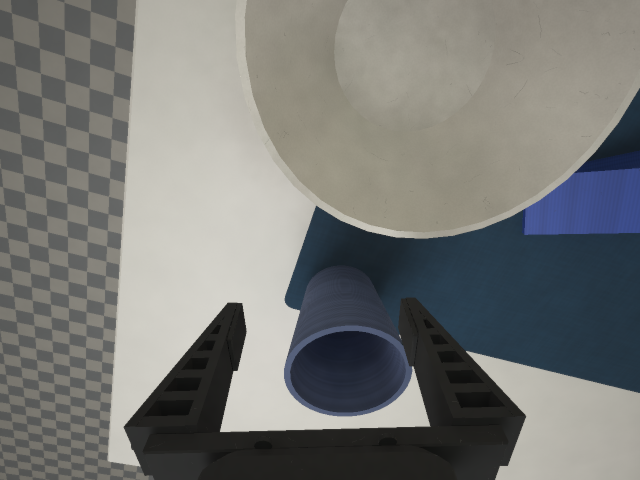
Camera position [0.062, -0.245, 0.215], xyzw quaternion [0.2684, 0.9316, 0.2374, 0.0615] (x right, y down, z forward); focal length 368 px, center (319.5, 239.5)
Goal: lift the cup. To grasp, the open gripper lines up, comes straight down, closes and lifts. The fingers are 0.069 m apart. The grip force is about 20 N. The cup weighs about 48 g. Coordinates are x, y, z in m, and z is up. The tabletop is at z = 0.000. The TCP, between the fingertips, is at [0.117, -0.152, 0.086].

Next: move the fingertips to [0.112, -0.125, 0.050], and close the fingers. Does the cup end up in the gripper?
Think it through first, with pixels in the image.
Open fingertips: [292, 302] and [415, 299]
Their height above the table: 0.050 m
Way in: clear.
The fingers overlap it by 0.023 m from their tips.
They meet a corner or a slope.
That's too steep for friction to hold.
Answer: No.
